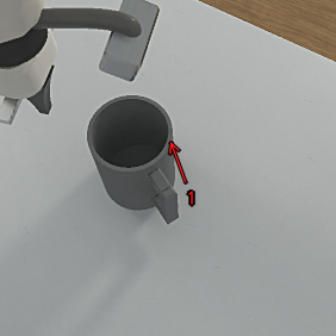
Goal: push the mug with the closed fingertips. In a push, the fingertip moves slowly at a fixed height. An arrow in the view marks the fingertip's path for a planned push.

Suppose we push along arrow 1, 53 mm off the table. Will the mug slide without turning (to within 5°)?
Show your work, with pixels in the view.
The push goes from (185, 182) to (171, 143).
In the view, it goes mostly up.
The center of mass is at (139, 163). Projected to the push's height, it's at (138, 159).
The push's line passes right of the center of mass.
Pushing up, right of the center of mass, turns it counterclockwise.
Answer: No.
